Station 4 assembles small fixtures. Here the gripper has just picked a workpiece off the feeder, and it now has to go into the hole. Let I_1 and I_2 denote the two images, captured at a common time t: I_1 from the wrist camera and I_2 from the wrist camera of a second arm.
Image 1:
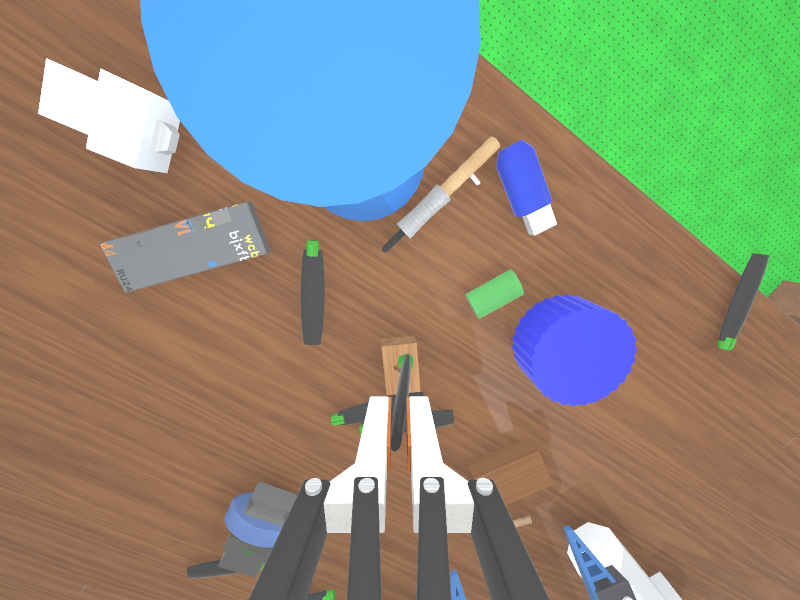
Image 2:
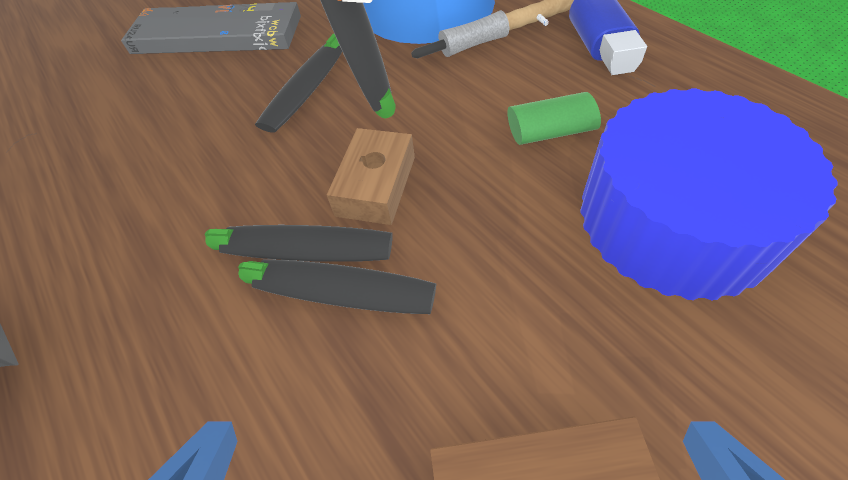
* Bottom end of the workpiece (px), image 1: [407, 357]
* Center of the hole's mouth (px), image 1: [402, 367]
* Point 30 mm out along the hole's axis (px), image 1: [405, 395]
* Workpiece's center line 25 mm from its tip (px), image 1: [403, 385]
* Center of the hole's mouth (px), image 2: [374, 160]
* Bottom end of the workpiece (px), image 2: [387, 112]
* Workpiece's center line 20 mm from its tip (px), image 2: [366, 61]
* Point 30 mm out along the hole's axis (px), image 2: [356, 85]
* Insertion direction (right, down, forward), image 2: [0.07, 0.57, 0.82]
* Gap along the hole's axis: 11.1 mm
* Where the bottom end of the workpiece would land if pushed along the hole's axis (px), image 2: [391, 138]
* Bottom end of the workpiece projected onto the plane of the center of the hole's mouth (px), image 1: [405, 348]

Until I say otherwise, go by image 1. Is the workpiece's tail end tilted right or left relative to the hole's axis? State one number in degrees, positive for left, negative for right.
+9

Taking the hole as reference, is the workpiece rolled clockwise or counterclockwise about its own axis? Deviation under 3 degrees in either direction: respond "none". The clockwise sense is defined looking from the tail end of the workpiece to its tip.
Clockwise

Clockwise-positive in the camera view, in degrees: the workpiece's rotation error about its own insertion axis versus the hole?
15°

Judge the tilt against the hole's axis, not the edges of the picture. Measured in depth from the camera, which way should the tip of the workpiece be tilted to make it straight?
Away from the camera

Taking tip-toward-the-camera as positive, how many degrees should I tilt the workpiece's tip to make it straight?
-4 degrees

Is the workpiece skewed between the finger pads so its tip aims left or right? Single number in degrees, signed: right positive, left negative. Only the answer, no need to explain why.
+5

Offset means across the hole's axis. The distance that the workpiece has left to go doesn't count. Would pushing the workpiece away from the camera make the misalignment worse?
No

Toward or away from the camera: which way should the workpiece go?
Away from the camera

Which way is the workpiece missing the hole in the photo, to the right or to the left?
It's missing it to the right.

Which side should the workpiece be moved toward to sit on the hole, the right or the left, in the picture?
left
